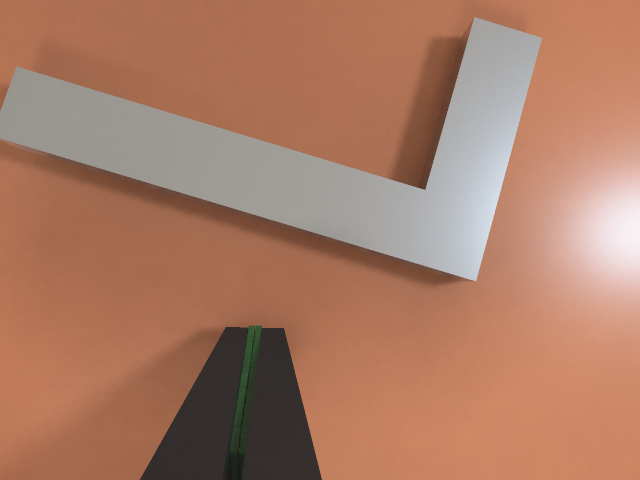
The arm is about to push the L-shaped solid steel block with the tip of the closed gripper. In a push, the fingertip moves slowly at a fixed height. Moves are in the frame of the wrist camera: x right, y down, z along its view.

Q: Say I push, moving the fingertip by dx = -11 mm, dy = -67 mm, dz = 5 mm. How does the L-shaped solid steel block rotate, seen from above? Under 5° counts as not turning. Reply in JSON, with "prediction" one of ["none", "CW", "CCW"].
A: {"prediction": "CW"}

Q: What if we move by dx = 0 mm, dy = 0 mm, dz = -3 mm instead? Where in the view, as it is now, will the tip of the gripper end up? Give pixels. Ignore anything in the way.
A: [254, 349]
